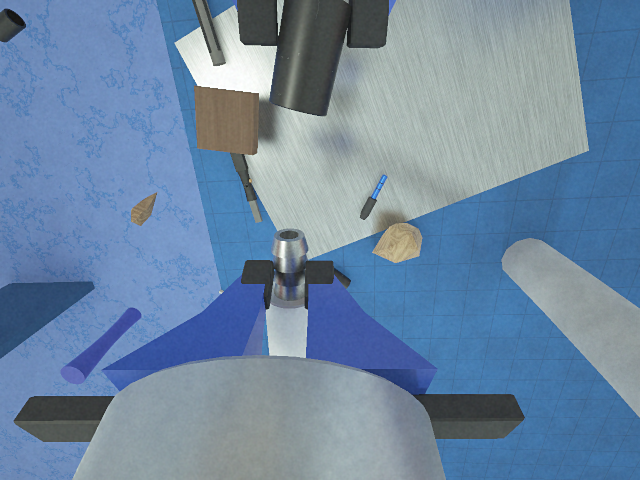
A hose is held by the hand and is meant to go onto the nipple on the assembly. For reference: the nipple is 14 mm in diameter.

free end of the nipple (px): (289, 234)
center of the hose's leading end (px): (298, 108)
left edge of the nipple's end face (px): (274, 235)
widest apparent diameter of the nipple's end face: 30 px
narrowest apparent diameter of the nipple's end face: 13 px
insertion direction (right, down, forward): [-0.01, 0.89, 0.46]
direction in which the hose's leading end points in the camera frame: [-0.24, 0.86, 0.44]
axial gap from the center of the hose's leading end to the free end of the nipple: 41.7 mm
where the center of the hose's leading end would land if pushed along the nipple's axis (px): (300, 231)
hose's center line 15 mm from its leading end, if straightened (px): (296, 51)

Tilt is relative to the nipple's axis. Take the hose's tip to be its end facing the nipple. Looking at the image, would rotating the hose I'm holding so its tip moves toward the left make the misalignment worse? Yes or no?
Yes

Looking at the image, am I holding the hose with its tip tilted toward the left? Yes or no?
Yes

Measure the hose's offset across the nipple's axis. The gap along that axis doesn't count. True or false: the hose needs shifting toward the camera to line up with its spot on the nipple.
True

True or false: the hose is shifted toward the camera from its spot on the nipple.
False
